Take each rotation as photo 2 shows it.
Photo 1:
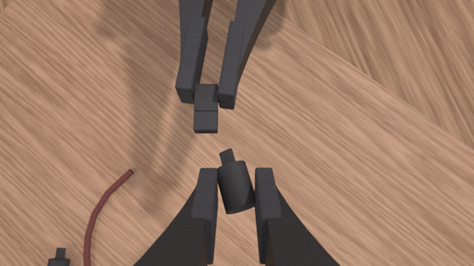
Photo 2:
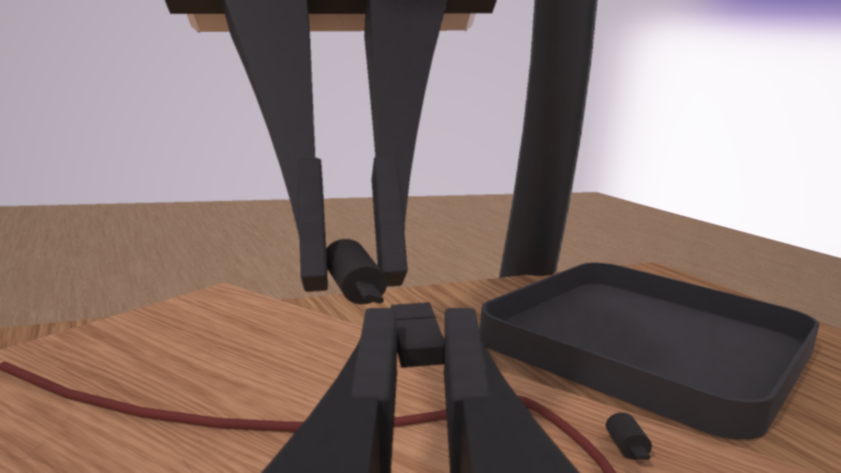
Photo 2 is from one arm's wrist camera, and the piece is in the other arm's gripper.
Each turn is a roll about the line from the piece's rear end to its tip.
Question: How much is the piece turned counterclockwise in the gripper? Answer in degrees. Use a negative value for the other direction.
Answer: -27
